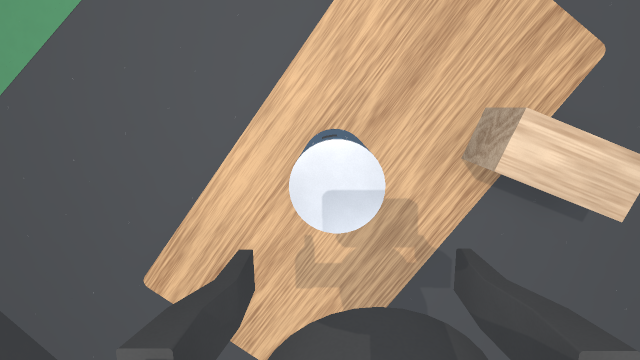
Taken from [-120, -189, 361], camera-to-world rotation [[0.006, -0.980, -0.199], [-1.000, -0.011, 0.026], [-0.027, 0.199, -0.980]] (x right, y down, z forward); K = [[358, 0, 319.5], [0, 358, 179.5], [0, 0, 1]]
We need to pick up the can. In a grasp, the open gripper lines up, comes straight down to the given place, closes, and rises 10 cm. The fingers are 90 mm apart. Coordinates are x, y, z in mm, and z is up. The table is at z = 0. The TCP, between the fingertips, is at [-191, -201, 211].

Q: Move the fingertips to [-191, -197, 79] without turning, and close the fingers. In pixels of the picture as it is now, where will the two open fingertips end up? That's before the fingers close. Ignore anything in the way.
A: [283, 197] and [394, 196]

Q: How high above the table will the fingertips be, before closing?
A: 79 mm

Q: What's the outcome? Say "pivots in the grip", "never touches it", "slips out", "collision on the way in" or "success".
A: success
